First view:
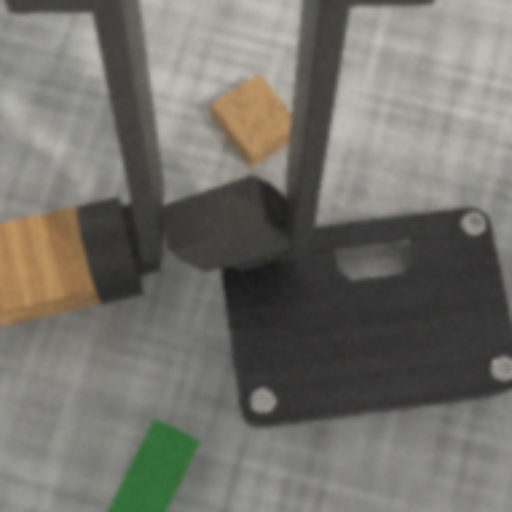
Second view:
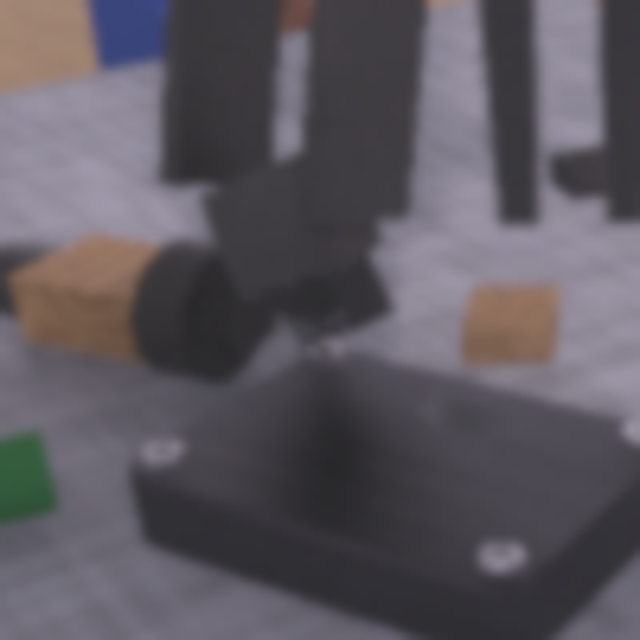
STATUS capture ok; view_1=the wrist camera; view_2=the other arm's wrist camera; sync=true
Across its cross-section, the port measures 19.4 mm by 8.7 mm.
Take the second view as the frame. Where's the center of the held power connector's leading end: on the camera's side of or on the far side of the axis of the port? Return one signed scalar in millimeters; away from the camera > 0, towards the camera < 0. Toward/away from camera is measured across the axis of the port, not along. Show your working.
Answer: The second view: lower end at [341, 332], port at [473, 418]
The first view: lower end at [263, 248], port at [374, 260]
Let g be the gap along the axis, d the offset away from the second view's camera, and s the offset to the right in the second view
s ≈ -19.4 mm
In the second view it looks 15.4 mm out along the axis: 0.88 g + 0.47 d + 0.02 s = 15.4
In the first view it looks -25.2 mm across the axis (right is positive): -0.97 d + 0.23 s = -25.2
Solving: g = 6.5 mm, d = 21.4 mm
=> 21.4

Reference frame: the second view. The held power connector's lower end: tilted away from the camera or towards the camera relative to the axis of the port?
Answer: towards

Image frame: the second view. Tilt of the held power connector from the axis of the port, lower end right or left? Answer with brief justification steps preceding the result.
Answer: Lower end at [341, 332]
20 mm back along its center line: [288, 218]
If it were straight, that would be at [328, 216]
The difference has a component of 42.2 px left
At about 6.41 px/mm, that's 42.2 / 6.41 = 6.6 mm
Its top leans asin(6.6 / 20) = 19° that way, so its lower end points right
=> right
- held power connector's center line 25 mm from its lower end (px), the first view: [219, 219]
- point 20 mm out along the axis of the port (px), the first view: [391, 232]
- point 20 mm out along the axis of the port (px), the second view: [465, 299]
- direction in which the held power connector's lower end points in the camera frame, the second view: [0.39, 0.89, 0.24]
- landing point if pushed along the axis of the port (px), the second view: [346, 369]
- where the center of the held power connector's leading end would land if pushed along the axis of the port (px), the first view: [262, 257]
